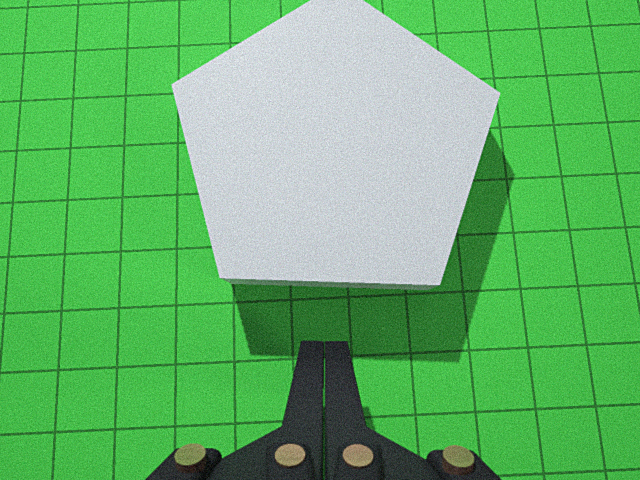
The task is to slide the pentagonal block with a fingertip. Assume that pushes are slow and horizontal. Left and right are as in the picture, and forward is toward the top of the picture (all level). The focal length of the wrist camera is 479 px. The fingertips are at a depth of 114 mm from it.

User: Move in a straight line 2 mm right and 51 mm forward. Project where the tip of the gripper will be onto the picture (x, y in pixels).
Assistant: (331, 167)

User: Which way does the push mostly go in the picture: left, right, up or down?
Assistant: up

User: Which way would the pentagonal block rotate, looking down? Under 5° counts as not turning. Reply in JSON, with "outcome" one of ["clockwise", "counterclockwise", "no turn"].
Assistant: {"outcome": "no turn"}

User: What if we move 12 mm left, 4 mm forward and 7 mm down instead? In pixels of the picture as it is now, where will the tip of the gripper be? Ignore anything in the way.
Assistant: (275, 354)

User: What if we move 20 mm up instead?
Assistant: (324, 382)
